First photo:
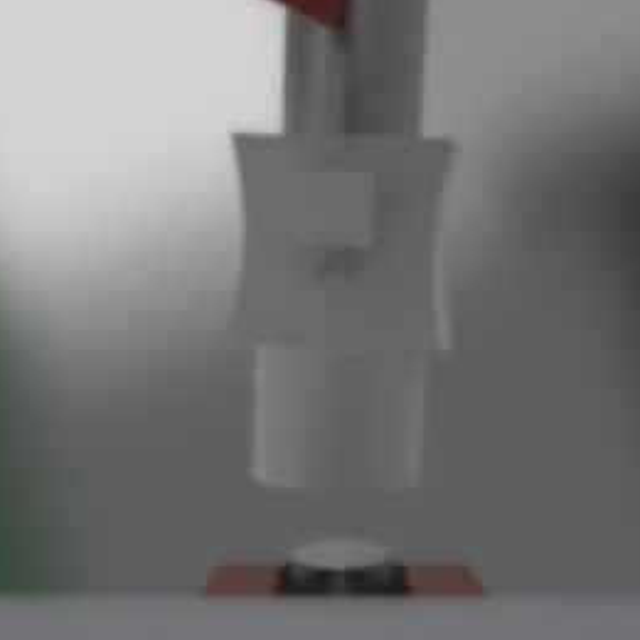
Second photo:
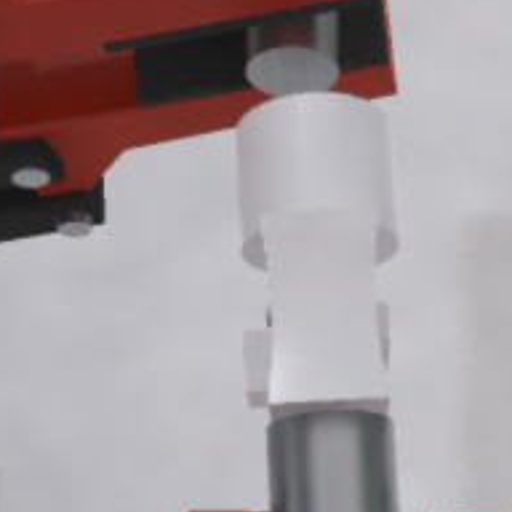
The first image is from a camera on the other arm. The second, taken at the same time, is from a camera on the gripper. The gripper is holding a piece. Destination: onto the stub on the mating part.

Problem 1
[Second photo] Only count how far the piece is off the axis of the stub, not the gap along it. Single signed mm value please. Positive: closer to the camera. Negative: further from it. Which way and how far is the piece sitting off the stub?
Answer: 1
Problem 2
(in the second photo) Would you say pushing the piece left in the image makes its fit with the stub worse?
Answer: No
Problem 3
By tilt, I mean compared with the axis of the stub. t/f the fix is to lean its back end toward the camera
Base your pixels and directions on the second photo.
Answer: true
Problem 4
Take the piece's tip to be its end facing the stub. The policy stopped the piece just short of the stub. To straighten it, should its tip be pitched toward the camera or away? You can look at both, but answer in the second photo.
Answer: Its tip should be pitched away from the camera.
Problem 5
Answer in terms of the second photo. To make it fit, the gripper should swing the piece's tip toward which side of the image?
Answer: Right
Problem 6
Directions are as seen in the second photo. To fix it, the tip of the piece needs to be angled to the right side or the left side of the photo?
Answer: It needs to be angled to the right side.
